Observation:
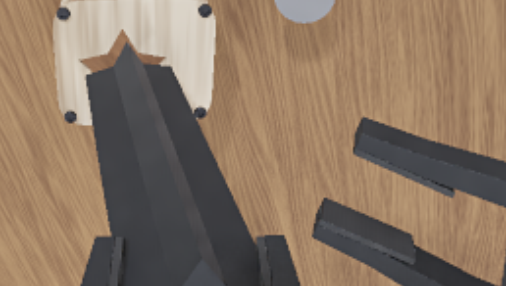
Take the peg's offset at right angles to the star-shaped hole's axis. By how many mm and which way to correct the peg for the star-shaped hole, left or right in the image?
2.6 mm left
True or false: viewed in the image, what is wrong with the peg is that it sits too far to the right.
True
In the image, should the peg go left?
Yes
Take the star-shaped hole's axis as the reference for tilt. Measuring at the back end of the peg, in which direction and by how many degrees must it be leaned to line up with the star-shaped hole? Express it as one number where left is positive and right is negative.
+6°
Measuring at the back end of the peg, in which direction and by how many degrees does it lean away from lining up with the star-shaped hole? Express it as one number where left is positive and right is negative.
-6°
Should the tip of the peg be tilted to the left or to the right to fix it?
The tip should be tilted to the right.
